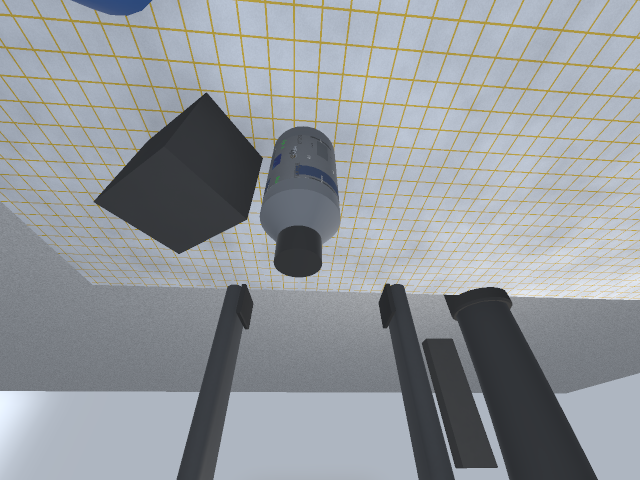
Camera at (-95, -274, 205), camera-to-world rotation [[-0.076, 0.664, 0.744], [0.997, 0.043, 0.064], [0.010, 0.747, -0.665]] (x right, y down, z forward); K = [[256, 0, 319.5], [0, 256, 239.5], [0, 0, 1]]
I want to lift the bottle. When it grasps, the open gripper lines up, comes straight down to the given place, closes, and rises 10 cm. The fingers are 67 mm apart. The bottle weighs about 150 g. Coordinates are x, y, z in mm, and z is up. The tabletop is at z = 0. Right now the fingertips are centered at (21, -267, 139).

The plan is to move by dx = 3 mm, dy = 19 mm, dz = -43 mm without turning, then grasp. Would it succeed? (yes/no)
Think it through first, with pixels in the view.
Open fingertips: (292, 236) and (398, 236)
Their height above the table: 96 mm
Way in: a finger hits the bottle at (288, 272).
Answer: no

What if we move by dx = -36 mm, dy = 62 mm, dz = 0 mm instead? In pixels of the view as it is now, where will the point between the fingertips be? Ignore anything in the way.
(468, 253)

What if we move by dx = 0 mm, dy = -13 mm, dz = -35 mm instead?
(294, 240)
